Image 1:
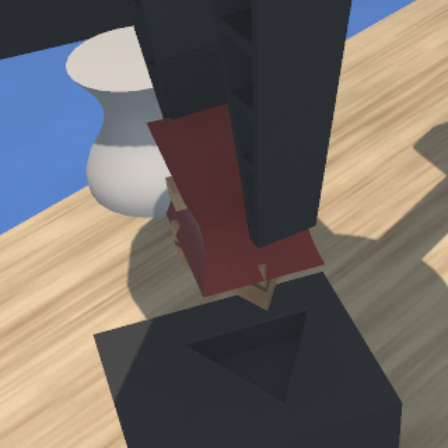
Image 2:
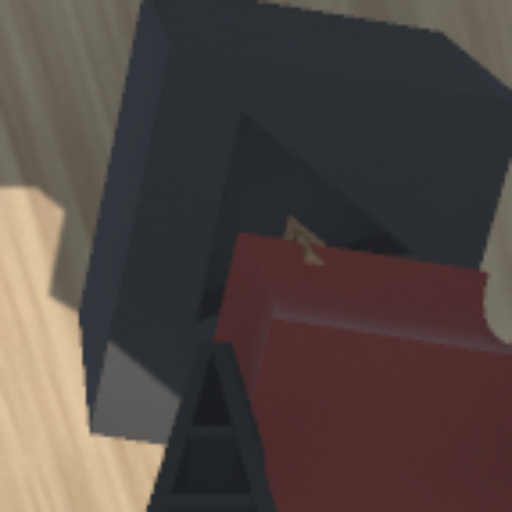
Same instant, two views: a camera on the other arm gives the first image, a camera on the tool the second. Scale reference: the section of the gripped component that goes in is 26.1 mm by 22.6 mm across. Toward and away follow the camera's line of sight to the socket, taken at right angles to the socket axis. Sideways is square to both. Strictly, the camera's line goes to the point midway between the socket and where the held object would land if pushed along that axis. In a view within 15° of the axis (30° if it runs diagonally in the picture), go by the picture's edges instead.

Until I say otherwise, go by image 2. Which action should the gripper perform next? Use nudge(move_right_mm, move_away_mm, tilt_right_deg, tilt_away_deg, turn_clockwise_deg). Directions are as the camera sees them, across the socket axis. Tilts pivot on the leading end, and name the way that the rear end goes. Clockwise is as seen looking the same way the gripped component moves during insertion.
nudge(-0.1, -0.5, 0, 0, 0)
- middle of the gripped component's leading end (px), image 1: [246, 270]
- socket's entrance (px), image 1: [258, 349]
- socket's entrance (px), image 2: [283, 232]
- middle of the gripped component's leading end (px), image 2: [323, 316]
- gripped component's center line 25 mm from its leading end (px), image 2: [378, 431]
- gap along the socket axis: 23.7 mm
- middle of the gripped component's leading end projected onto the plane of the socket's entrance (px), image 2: [285, 235]
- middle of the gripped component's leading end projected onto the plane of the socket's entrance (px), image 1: [257, 351]
